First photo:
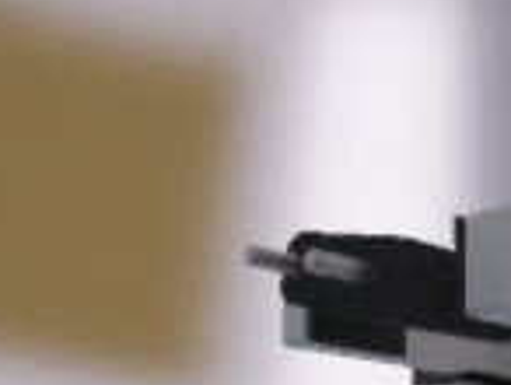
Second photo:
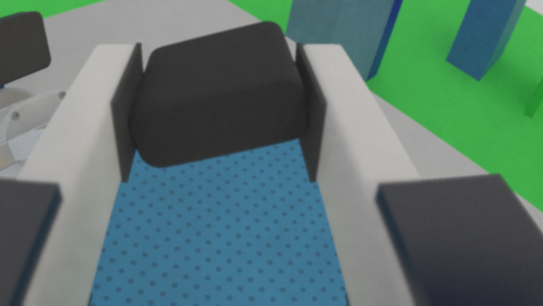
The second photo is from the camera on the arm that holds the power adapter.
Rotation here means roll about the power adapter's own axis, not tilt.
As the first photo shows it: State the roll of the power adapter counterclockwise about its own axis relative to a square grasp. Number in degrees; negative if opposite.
-15

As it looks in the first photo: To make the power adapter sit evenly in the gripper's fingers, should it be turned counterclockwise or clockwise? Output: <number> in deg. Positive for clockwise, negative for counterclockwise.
-15

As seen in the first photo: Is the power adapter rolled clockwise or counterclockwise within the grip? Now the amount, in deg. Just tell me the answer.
15° clockwise

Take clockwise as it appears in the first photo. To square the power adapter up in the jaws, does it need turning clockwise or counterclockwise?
counterclockwise

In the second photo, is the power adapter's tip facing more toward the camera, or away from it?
away
